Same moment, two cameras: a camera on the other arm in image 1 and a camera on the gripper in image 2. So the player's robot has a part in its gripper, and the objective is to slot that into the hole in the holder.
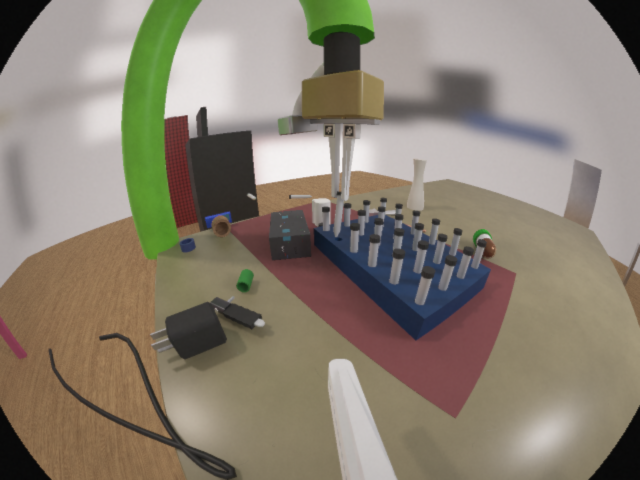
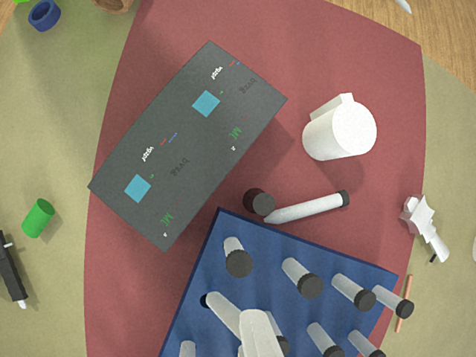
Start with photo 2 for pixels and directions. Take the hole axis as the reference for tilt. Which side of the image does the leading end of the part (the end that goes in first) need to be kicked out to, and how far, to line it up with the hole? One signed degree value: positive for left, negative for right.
-17.3°

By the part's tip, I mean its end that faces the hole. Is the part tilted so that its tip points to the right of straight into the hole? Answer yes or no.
no

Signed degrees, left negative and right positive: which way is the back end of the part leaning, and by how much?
+17.3°

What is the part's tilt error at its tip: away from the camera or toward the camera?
The tip is off by 5.7° away from the camera.

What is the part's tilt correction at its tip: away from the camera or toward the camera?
The tip needs 5.7° toward the camera.

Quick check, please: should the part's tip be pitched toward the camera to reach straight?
Yes

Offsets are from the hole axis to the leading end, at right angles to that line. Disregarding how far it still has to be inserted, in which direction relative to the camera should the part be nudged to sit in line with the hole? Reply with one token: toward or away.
away

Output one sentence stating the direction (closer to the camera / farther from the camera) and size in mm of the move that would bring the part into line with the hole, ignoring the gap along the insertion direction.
Move it 4.8 mm farther from the camera.
